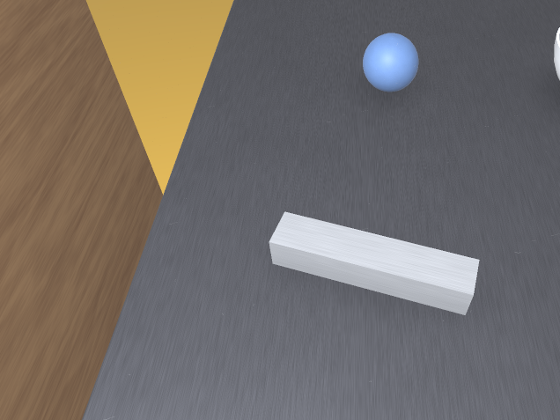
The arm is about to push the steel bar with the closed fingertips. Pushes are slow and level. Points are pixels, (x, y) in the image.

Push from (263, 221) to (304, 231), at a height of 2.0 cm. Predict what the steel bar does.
It slides along with almost no turn.
